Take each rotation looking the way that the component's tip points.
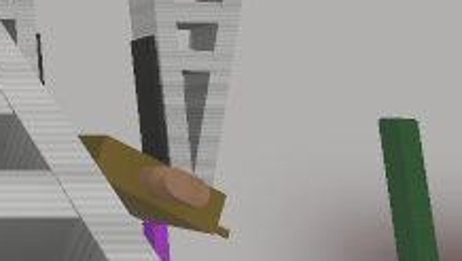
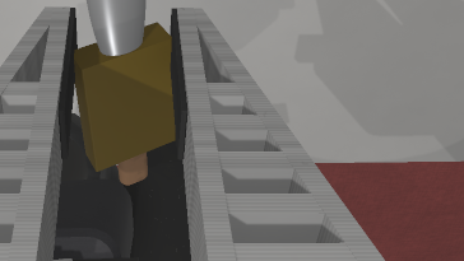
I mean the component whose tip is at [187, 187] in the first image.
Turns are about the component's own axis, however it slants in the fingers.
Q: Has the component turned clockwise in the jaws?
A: no
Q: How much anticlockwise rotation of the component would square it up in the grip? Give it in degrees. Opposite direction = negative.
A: -25
